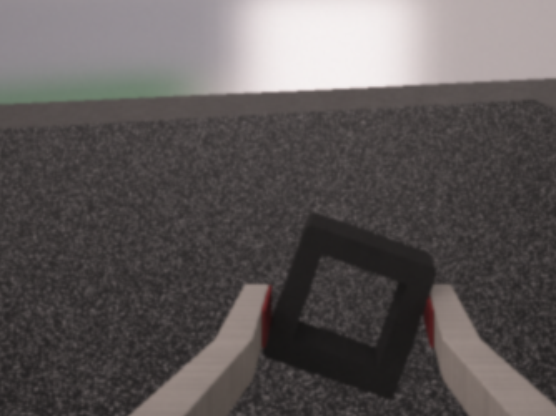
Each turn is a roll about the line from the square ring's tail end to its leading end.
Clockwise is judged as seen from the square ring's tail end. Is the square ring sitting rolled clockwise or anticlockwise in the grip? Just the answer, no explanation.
Clockwise
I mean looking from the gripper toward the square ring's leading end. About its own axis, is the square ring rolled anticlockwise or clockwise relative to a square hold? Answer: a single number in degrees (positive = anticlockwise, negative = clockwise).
-19
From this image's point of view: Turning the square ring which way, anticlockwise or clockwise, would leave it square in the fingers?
Anticlockwise
